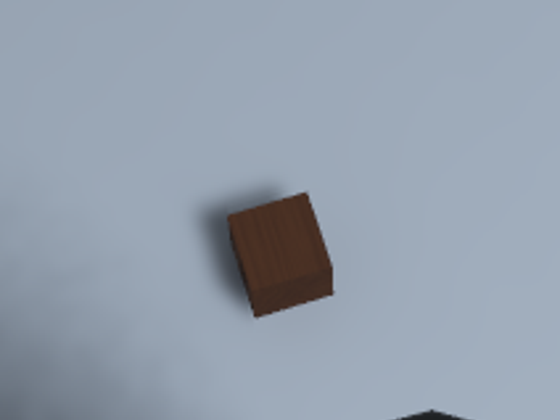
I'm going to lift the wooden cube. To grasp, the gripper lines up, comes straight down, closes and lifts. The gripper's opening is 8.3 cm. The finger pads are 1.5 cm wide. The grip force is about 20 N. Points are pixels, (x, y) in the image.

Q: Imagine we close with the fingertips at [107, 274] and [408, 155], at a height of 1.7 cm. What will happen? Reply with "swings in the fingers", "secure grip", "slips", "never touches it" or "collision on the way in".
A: secure grip
